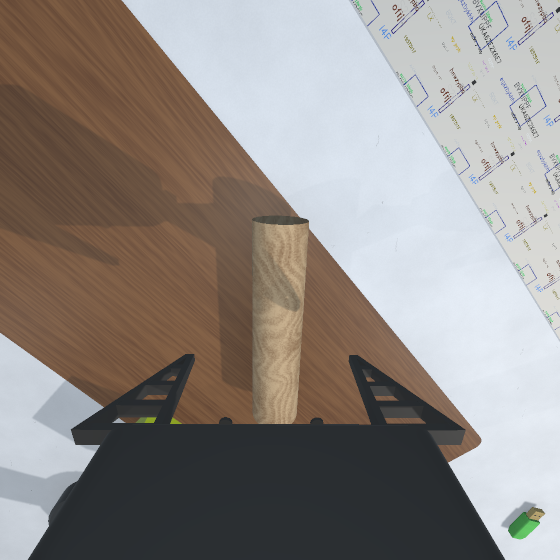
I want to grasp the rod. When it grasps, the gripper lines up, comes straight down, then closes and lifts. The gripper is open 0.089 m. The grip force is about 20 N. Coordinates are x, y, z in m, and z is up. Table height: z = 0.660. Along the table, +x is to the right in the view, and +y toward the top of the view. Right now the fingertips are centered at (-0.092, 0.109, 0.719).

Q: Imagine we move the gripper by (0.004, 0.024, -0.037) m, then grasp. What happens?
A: It's held firmly, and lifts cleanly.

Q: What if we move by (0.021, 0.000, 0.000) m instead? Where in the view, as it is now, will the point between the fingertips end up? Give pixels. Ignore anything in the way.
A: (308, 357)

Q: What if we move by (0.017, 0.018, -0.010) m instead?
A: (301, 321)

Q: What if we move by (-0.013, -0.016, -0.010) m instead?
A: (252, 369)

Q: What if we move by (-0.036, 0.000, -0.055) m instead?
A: (224, 314)

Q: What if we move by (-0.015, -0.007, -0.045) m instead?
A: (252, 328)

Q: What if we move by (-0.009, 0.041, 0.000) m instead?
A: (253, 292)

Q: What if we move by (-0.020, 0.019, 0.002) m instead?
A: (235, 330)

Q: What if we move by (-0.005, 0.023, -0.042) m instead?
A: (264, 292)
